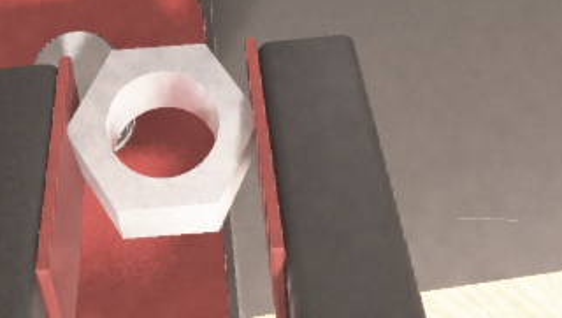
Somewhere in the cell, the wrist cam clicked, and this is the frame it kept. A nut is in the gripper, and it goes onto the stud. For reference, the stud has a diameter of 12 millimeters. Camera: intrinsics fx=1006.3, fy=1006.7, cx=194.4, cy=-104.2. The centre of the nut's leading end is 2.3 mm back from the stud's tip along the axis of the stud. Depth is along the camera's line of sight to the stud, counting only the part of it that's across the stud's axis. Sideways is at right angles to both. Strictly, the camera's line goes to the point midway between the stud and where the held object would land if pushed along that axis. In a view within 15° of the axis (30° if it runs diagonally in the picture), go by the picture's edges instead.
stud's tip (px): (75, 68)
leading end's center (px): (166, 156)
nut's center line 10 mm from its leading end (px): (162, 123)
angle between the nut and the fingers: 67.1°
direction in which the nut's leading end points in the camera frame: [0.02, 0.58, 0.82]
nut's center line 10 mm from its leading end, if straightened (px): (157, 125)
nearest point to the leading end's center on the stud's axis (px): (72, 61)
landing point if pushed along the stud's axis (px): (168, 162)

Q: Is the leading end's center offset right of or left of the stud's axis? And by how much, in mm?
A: 7.2 mm right

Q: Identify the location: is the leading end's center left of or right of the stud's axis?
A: right

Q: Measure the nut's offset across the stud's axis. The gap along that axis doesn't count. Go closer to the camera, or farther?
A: Farther.

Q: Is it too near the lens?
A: Yes

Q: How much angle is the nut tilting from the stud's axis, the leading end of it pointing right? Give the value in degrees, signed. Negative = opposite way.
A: -3.3

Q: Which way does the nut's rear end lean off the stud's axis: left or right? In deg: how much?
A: 3.3° right
